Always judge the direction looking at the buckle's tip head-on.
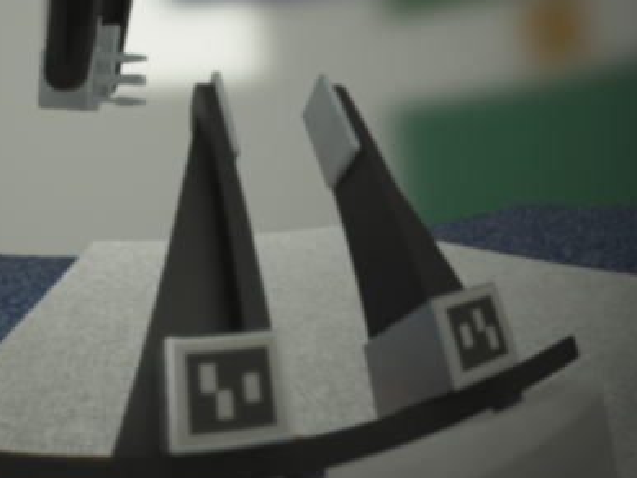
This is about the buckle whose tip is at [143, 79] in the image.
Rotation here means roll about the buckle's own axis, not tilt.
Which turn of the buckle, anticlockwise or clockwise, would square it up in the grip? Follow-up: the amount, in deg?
7° clockwise

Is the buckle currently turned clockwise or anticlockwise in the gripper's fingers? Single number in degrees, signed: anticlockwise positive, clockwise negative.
7
